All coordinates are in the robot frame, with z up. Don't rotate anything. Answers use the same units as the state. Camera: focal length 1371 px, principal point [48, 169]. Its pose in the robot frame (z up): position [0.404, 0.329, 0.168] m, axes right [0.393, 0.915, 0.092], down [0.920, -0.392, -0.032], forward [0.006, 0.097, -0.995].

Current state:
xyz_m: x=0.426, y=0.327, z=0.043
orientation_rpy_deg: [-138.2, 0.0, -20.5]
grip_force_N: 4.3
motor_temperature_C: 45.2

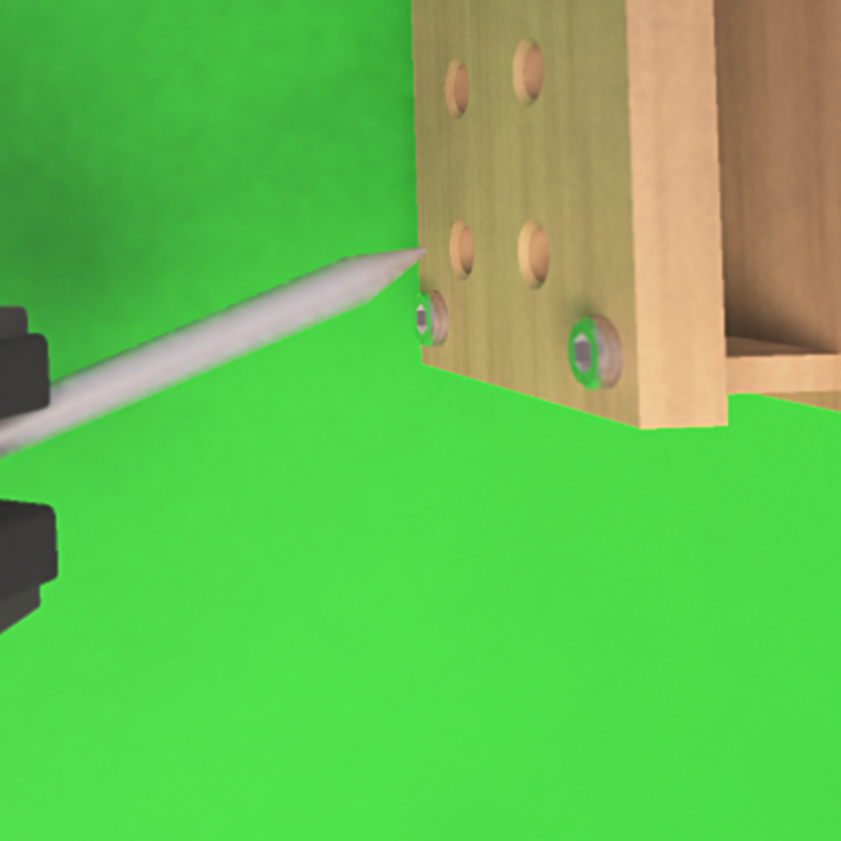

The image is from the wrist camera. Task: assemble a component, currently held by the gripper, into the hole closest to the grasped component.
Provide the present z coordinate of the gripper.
0.043 m
